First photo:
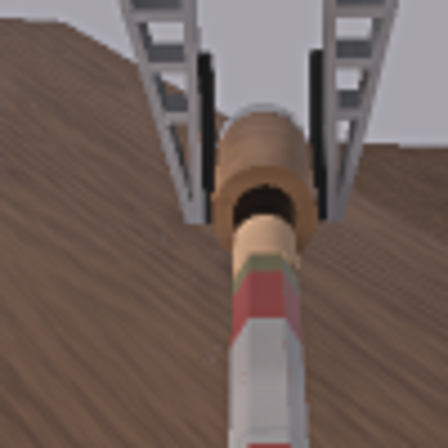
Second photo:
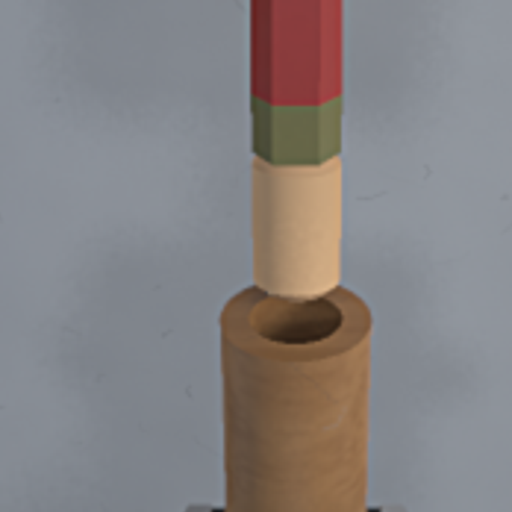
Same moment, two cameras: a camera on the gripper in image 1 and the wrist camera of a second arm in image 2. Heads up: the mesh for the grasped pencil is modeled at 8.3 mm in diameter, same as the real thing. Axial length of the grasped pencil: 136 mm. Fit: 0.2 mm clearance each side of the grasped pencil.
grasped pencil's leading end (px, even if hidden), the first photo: [265, 241]
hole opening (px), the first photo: [264, 216]
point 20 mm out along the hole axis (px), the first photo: [265, 257]
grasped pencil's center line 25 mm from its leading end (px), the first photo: [266, 315]
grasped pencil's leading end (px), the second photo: [296, 286]
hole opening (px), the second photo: [295, 317]
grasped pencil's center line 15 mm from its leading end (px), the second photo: [296, 137]
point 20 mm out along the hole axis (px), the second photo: [295, 122]
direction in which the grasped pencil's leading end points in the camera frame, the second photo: [0.00, 0.95, 0.30]
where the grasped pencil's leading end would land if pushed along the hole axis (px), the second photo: [296, 299]
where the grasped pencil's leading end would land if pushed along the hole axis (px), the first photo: [265, 238]
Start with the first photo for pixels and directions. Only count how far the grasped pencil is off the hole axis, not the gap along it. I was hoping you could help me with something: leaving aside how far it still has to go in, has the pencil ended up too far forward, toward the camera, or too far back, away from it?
back
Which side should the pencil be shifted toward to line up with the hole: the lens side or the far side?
the lens side
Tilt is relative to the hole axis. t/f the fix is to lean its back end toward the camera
true
